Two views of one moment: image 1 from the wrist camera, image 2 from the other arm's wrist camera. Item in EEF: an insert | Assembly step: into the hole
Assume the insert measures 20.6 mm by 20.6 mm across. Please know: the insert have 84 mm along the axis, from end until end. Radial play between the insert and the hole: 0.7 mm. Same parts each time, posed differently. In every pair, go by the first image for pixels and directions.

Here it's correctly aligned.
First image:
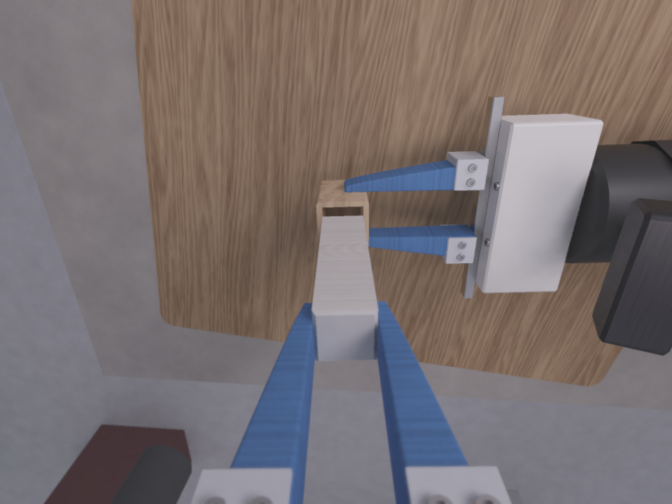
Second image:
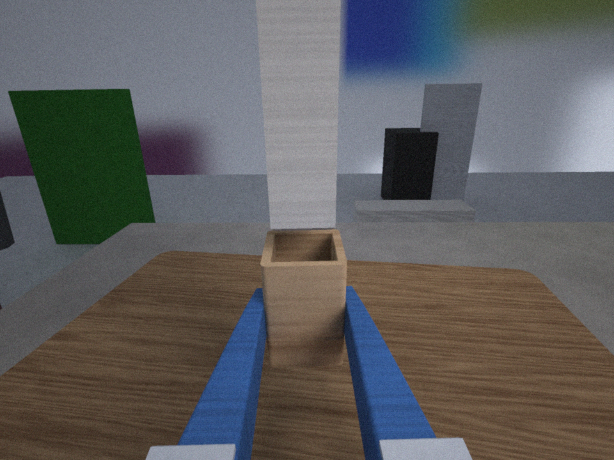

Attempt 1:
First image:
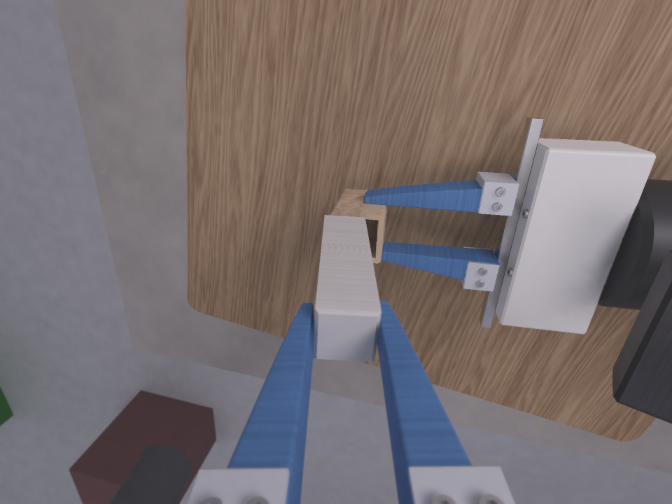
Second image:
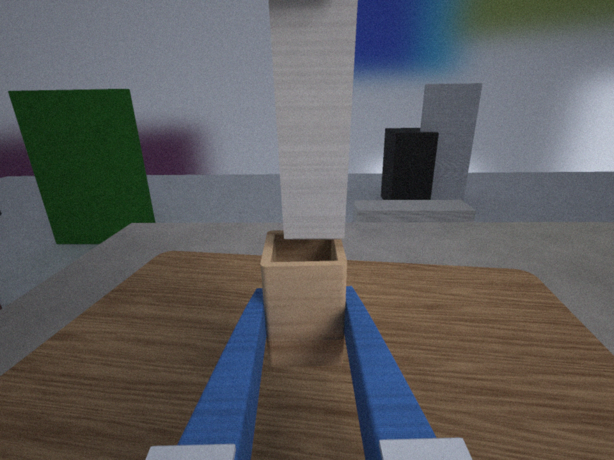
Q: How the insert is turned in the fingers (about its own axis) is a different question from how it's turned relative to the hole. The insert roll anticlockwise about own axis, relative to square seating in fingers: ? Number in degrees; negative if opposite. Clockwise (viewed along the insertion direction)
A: -5

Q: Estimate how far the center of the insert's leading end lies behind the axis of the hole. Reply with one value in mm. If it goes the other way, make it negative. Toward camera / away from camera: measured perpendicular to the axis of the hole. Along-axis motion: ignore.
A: -2.2

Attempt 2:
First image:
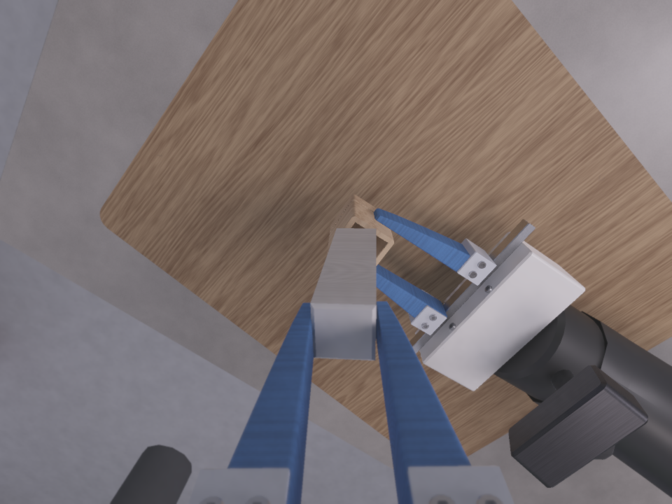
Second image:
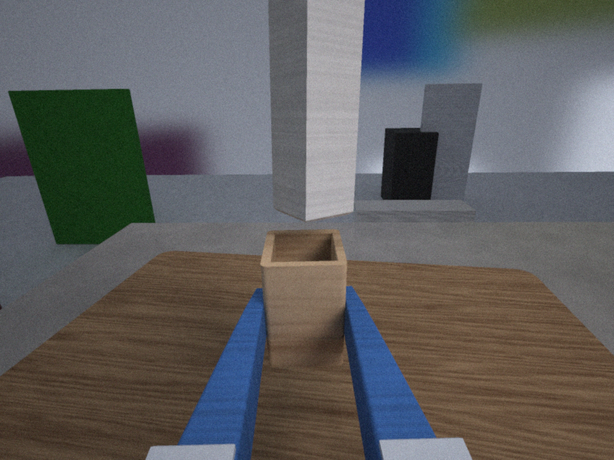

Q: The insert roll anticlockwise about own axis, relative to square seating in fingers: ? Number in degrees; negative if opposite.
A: 0

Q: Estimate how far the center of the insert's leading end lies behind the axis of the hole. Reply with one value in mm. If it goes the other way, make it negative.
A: -5.9

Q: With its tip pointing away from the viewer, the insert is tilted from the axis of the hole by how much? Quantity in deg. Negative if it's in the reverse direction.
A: 5

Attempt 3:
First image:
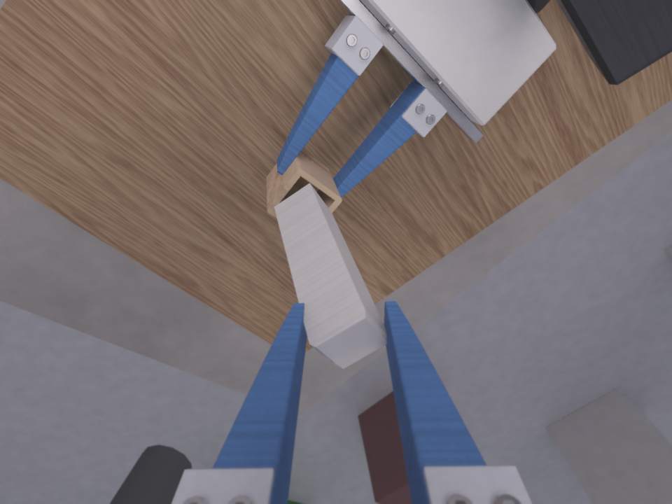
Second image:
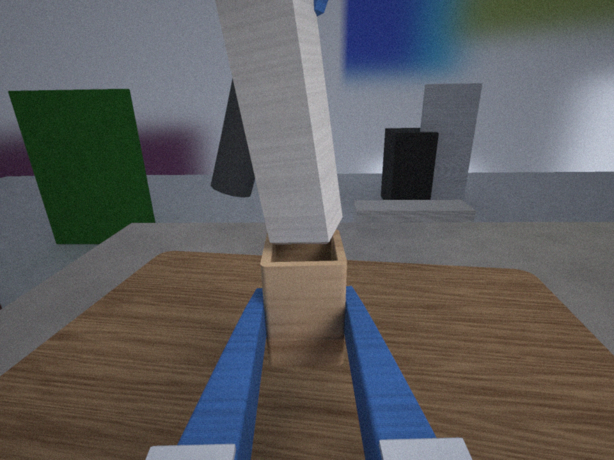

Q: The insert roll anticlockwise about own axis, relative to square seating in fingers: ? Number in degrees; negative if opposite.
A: 28

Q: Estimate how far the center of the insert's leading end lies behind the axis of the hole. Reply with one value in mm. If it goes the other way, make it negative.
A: -1.4

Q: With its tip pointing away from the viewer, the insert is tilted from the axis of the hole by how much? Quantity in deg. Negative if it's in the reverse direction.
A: -7
